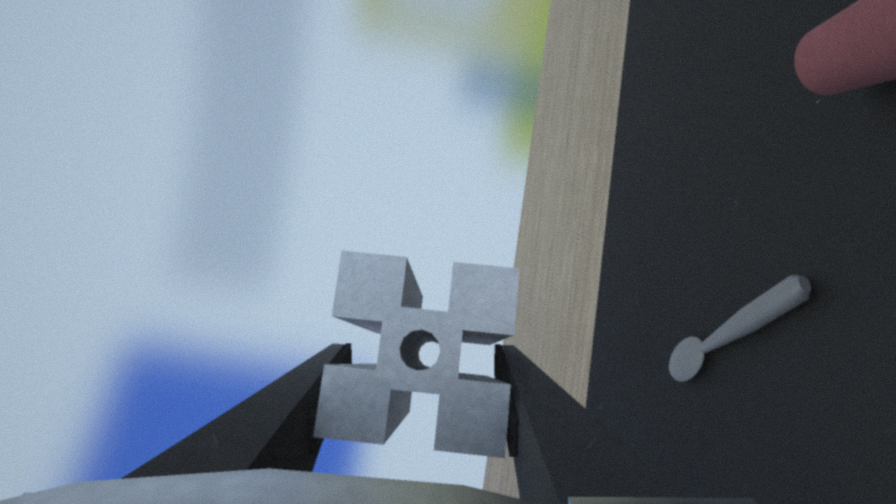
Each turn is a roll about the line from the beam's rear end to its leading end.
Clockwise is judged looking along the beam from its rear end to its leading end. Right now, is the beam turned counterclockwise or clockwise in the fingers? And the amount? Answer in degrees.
clockwise, 5.6 degrees

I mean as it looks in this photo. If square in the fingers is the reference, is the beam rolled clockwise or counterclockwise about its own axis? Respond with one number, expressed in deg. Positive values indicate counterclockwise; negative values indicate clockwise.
-5.6

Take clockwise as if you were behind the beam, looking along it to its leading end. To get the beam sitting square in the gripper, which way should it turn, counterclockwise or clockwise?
counterclockwise

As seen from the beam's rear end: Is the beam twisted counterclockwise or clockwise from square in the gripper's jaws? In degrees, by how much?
clockwise, 5.6 degrees
